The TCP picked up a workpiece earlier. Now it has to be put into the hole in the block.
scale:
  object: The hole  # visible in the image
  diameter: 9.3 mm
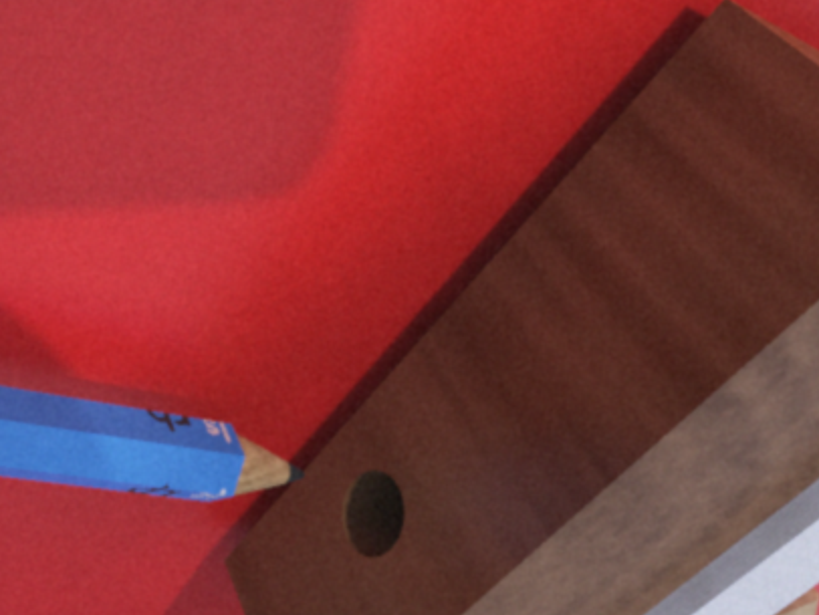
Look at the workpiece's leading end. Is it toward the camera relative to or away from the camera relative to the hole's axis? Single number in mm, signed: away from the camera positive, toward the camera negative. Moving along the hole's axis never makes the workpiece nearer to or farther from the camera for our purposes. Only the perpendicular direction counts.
5.5

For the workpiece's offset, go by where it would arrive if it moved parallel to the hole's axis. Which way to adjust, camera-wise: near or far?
Near.

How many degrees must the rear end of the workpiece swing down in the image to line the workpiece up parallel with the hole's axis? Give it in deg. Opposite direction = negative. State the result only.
0

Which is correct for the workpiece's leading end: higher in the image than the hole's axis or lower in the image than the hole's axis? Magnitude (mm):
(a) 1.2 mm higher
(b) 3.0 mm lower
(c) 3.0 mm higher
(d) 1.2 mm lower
c

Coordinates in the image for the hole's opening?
[372, 513]

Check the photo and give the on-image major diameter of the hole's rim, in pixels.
87

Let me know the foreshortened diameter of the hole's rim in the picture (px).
62

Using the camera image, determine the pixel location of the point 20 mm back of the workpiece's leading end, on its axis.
[150, 453]

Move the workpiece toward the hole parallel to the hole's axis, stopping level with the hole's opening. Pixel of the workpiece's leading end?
[340, 480]
